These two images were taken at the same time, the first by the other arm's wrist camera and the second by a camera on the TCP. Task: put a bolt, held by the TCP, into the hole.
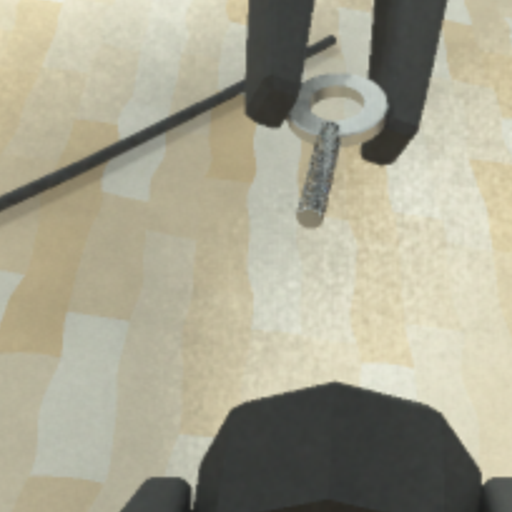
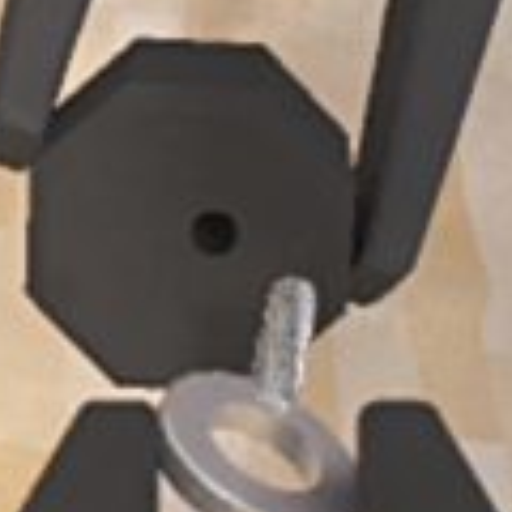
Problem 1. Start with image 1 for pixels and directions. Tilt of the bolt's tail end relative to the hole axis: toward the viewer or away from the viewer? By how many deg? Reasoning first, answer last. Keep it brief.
Tip at [309, 219]
30 mm back along its center line: [342, 87]
If it were straight, that would be at [321, 78]
The difference has a component of 6.6 px away from the viewer
At about 4.66 px/mm, that's 6.6 / 4.66 = 1.4 mm
Its tail end leans asin(1.4 / 30) = 3° that way, so its tip points toward the viewer
Answer: 3° away
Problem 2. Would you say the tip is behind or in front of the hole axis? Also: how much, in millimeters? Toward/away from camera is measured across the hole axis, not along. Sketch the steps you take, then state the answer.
Image 1: tip at [309, 219], hole at [326, 438]
Image 2: tip at [293, 298], hole at [214, 233]
Let g be the gap along the axis, d the offset away from image 1's camera, and s the offset to the right in image 1
s ≈ -4.3 mm
In image 1 it looks 28.7 mm out along the axis: 0.86 g - 0.52 d - 0.01 s = 28.7
In image 2 it looks 4.9 mm out along the axis: 0.42 g + 0.87 d - 0.28 s = 4.9
Solving: g = 27.8 mm, d = -9.2 mm
Answer: 9.2 mm in front
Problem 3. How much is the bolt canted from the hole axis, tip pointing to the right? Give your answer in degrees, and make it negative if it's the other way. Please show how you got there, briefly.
Tip at [309, 219]
30 mm back along its center line: [342, 87]
If it were straight, that would be at [321, 78]
The difference has a component of 21.1 px to the right
At about 6.23 px/mm, that's 21.1 / 6.23 = 3.4 mm
Its tail end leans asin(3.4 / 30) = 7° that way, so its tip points to the left
Answer: -7
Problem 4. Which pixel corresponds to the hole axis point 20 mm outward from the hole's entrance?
[334, 308]
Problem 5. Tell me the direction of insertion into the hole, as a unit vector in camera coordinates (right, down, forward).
[-0.05, 0.63, -0.78]
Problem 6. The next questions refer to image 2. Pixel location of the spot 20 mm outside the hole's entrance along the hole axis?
[209, 330]
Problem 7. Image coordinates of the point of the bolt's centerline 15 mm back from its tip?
[273, 390]
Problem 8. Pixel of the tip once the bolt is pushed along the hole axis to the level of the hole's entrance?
[287, 166]
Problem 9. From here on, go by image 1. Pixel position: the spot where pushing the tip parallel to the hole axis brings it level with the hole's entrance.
[294, 395]
